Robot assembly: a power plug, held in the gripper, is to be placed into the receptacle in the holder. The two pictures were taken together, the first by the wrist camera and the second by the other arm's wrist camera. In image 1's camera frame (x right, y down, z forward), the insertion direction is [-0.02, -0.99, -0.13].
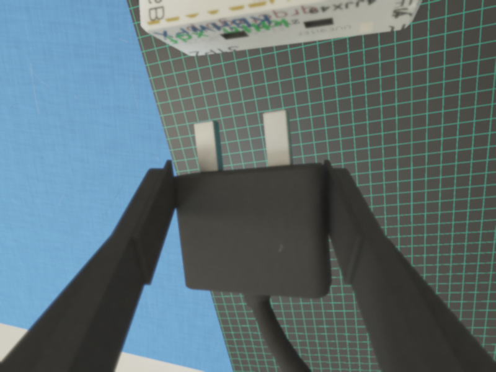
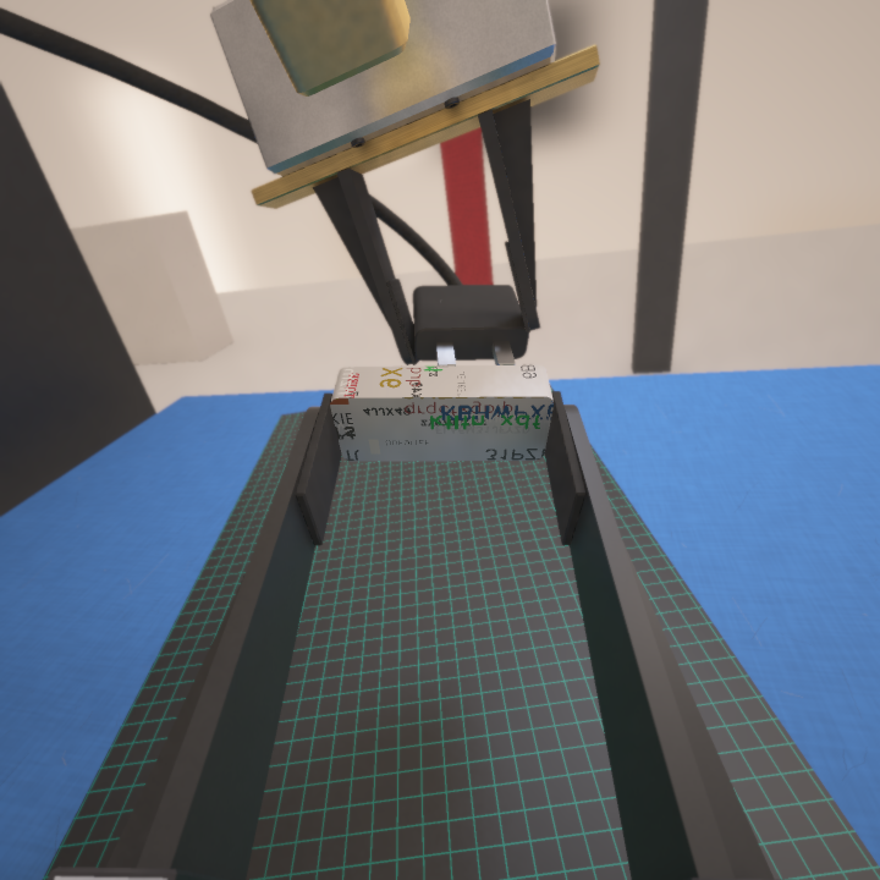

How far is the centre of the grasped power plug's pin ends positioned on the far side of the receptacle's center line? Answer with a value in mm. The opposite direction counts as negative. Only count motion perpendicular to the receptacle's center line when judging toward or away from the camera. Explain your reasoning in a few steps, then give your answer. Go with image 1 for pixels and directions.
Image 1: tip at (239, 116), receptacle at (274, 29)
Image 2: tip at (476, 369), receptacle at (444, 395)
Let g be the gap along the axis, d the offset away from image 1's camera, and s the offset to the right in image 1
s ≈ -10.0 mm
In image 1 it looks 22.1 mm out along the axis: 0.94 g + 0.33 d + 0.02 s = 22.1
In image 2 it looks 9.9 mm out along the axis: 0.64 g - 0.73 d - 0.24 s = 9.9
Solving: g = 20.9 mm, d = 8.0 mm
Final answer: 8.0

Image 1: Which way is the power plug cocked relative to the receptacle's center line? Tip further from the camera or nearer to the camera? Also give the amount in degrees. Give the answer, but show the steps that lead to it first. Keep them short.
If it were straight, the power plug would be seen about 85° from end-on
It's seen about 83° from end-on
Its rear end leans 85 - 83 = 2° nearer to the camera, so its tip points further from the camera
Final answer: further, 2°

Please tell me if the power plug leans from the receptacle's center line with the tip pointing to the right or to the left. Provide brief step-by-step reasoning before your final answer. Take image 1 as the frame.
Tip at (239, 116)
50 mm back along its center line: (256, 281)
If it were straight, that would be at (243, 280)
The difference has a component of 12.5 px to the right
At about 3.24 px/mm, that's 12.5 / 3.24 = 3.9 mm
Its rear end leans asin(3.9 / 50) = 4° that way, so its tip points to the left
Final answer: left

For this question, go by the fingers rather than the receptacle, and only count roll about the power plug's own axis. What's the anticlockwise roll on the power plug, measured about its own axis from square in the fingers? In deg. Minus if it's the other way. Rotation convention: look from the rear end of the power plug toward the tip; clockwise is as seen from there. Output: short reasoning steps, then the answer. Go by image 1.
Across its tip, its midline runs from (197, 122) to (287, 109)
Square in the fingers, that would run from (191, 121) to (288, 111)
So it's rolled about 21° anticlockwise
Final answer: 21

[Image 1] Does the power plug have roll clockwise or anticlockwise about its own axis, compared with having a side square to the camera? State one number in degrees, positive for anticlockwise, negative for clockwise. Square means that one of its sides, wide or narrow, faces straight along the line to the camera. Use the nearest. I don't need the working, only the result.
22

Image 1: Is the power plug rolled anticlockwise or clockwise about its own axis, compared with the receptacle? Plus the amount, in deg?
anticlockwise, 2°
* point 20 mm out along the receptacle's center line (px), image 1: (275, 109)
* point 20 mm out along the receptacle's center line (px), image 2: (444, 360)
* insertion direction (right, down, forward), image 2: [-0.01, 0.71, -0.71]
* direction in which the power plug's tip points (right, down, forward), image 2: [0.07, 0.70, -0.71]
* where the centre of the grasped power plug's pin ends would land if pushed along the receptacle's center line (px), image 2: (479, 406)
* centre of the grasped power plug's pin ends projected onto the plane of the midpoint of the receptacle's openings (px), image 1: (237, 41)
